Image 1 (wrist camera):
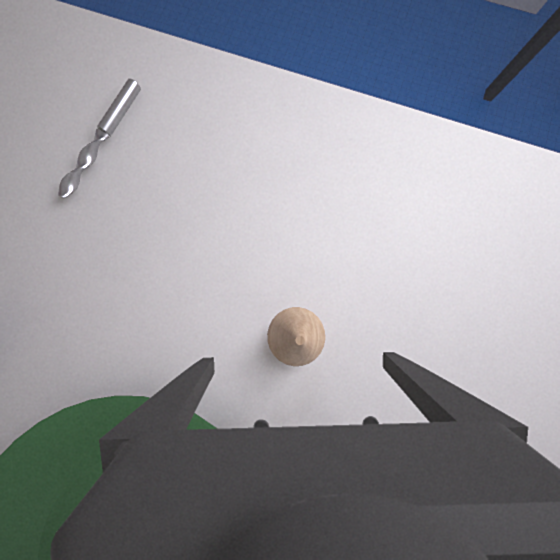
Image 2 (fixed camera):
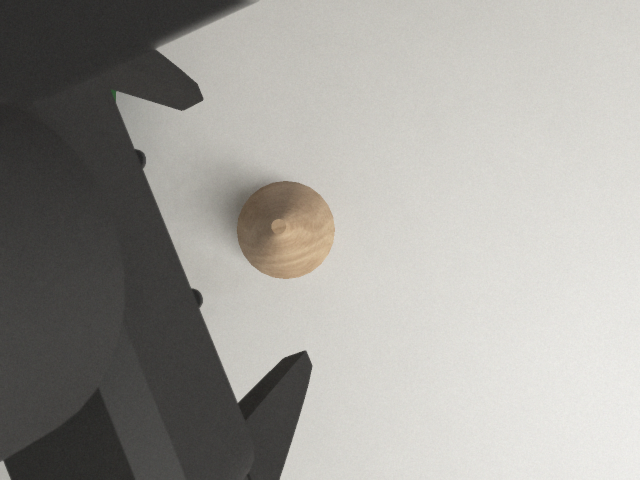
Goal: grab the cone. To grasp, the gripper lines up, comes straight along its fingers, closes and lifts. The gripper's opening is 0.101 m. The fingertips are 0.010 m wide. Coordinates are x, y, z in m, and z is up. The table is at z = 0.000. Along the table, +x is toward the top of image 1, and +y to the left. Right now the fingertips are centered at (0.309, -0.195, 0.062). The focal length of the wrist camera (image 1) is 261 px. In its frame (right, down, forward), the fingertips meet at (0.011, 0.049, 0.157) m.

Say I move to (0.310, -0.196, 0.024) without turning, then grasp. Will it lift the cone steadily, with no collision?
No

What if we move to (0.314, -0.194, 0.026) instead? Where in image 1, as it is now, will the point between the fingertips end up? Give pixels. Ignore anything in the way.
(294, 346)

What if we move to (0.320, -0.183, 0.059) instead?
(278, 342)

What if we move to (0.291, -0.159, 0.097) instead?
(225, 414)

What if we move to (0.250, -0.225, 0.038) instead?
(342, 448)

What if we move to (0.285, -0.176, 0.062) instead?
(267, 404)

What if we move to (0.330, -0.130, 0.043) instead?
(201, 326)

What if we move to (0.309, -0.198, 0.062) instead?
(303, 362)
